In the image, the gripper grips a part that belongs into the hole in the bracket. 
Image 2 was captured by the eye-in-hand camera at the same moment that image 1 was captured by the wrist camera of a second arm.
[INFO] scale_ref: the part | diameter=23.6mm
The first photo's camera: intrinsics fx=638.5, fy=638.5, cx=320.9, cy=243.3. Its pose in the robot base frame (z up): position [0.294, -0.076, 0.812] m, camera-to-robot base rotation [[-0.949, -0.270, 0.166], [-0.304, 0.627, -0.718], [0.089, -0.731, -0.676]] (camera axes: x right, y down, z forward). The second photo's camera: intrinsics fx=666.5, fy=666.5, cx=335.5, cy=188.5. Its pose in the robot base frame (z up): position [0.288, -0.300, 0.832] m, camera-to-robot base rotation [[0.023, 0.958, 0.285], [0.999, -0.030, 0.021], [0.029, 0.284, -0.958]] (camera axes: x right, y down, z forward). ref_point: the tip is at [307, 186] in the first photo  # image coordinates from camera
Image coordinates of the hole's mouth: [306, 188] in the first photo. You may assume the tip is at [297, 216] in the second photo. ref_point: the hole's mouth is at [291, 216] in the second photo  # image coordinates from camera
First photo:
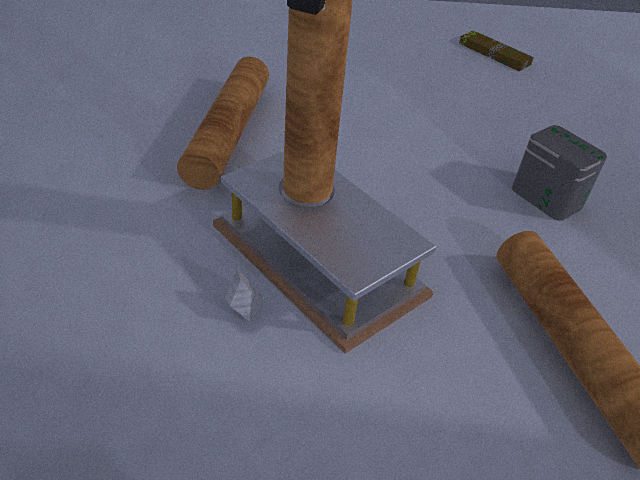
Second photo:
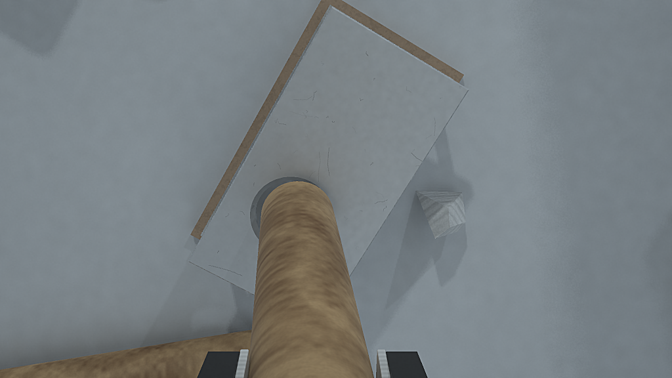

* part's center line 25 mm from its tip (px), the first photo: [310, 144]
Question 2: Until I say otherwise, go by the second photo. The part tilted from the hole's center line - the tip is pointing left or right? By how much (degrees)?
3 degrees left
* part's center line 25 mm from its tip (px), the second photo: [299, 244]
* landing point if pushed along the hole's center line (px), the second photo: [297, 212]
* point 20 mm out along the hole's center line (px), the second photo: [288, 237]
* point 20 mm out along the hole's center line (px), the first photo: [309, 154]
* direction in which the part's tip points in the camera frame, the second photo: [-0.08, -0.29, 0.95]
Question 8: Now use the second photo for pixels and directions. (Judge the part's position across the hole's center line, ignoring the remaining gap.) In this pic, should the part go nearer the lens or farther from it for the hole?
Farther
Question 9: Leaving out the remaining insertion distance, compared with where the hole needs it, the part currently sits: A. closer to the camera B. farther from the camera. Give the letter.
A
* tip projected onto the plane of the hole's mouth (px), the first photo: [307, 192]
